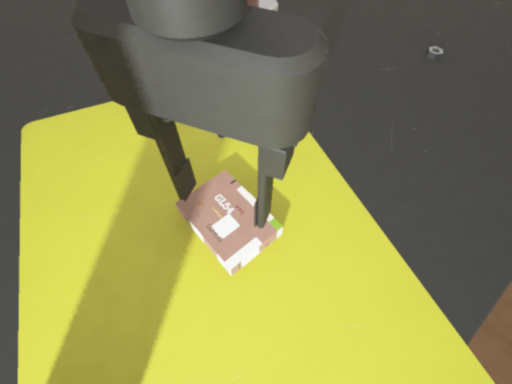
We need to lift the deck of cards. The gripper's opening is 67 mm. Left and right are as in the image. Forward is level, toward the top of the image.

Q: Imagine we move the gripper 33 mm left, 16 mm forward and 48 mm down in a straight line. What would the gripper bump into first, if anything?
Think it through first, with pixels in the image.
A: Path of the gripper's tip: (224, 204) to (197, 213)
Height above the table: 36 mm to -12 mm
After 24 mm, a finger hits the deck of cards at (250, 210).
Answer: The deck of cards
